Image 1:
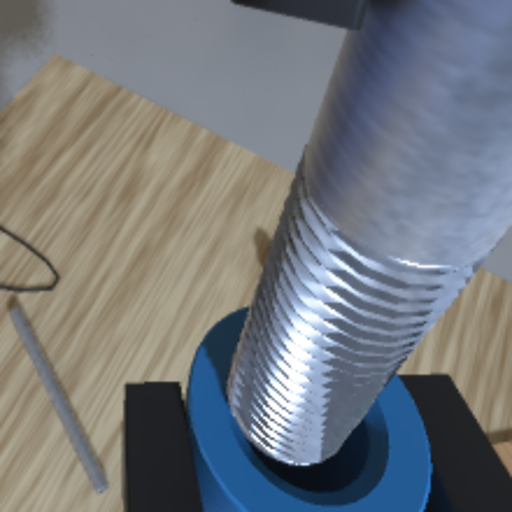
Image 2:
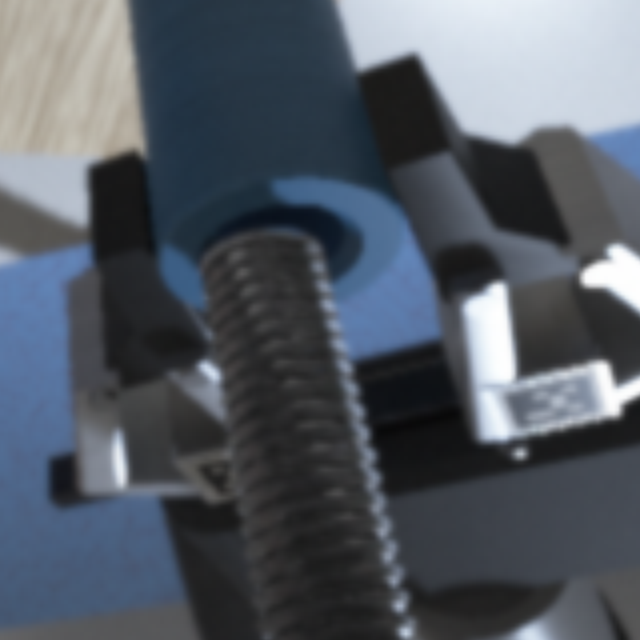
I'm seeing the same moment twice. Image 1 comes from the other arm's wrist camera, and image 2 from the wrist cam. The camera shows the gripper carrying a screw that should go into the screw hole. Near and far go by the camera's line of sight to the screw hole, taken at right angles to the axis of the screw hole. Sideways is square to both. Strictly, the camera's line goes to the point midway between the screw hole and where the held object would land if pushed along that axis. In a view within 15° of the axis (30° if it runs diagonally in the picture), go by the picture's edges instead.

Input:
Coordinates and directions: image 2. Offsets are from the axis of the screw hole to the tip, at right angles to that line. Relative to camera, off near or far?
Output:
Near
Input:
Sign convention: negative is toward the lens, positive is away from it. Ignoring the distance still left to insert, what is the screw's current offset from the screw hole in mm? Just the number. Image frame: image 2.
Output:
-0.9
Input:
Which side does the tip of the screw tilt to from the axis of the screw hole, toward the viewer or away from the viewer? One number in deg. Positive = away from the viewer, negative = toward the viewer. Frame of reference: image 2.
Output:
-5
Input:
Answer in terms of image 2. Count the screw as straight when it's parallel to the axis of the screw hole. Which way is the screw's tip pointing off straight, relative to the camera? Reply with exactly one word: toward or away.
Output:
toward
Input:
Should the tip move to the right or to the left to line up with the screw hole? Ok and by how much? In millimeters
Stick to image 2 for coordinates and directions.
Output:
2.6 mm right
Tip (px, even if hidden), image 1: (284, 399)
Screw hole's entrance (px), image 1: (304, 412)
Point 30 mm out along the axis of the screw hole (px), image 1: (355, 295)
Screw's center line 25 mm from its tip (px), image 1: (325, 321)
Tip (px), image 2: (259, 258)
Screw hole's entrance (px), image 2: (280, 254)
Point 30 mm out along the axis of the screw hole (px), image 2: (326, 474)
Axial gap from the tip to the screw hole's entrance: 0.7 mm
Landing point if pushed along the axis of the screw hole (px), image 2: (258, 254)
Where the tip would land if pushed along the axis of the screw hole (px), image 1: (283, 401)
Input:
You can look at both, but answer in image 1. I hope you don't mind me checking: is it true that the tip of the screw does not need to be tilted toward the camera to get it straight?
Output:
No
